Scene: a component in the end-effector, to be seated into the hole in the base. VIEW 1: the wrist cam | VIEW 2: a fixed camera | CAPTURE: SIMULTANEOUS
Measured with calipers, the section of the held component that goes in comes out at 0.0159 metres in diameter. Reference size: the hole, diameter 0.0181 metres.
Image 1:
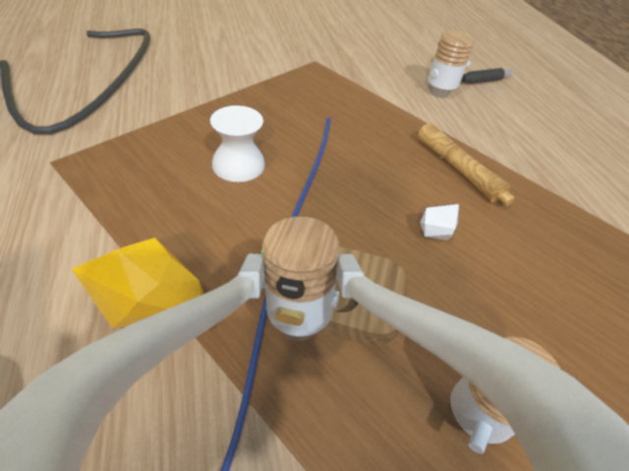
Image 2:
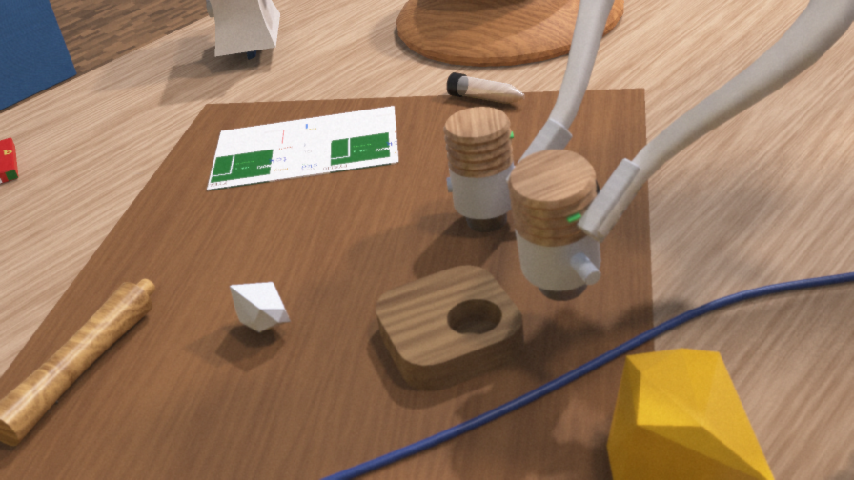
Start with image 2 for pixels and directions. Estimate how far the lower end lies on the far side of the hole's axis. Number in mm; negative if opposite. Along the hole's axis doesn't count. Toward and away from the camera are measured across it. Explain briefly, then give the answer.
Image 2: lower end at (562, 283), hole at (474, 316)
Image 1: lower end at (299, 324), hole at (339, 294)
Let g be the gap along the axis, d the offset away from image 2's camera, and s the offset to the right in image 2
s ≈ 29.0 mm
In image 2 it looks 6.9 mm out along the axis: 0.76 g + 0.65 d - 0.04 s = 6.9
In image 1 it looks -12.1 mm across the axis (right is positive): 0.92 d - 0.38 s = -12.1
Solving: g = 11.6 mm, d = -1.2 mm
Answer: -1.2
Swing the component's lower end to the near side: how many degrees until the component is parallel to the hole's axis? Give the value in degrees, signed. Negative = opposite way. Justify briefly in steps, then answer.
If it were straight, the component would be seen about 51° from end-on
It's seen about 44° from end-on
Its rear end leans 51 - 44 = 7° to the near side, so its lower end points to the far side
Answer: 7
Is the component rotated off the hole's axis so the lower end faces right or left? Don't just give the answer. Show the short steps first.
Lower end at (562, 283)
30 mm back along its center line: (555, 212)
If it were straight, that would be at (558, 204)
The difference has a component of 4.8 px left
At about 3.44 px/mm, that's 4.8 / 3.44 = 1.4 mm
Its rear end leans asin(1.4 / 30) = 3° that way, so its lower end points right
Answer: Right
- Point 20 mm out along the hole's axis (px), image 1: (346, 267)
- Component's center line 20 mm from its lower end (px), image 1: (300, 290)
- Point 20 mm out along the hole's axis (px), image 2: (468, 268)
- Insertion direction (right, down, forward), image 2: [0.13, 0.81, 0.58]
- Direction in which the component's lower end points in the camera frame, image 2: [0.17, 0.72, 0.67]
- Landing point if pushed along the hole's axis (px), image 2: (564, 311)
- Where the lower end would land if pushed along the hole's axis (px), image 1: (297, 338)
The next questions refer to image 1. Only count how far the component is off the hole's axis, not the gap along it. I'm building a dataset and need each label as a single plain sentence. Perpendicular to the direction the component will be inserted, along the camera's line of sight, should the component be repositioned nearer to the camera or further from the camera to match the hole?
It should be repositioned further from the camera.
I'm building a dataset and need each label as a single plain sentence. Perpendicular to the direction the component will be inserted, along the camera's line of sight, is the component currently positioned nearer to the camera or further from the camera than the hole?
It is positioned nearer to the camera.
